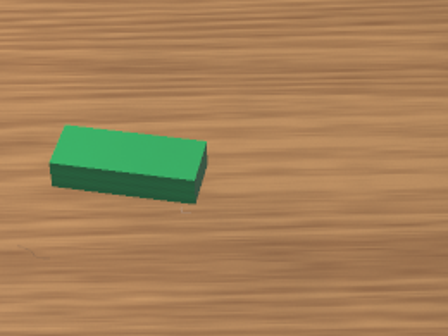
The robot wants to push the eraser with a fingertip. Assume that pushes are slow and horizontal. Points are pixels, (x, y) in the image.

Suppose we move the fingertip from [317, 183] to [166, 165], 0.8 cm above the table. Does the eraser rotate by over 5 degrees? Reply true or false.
false
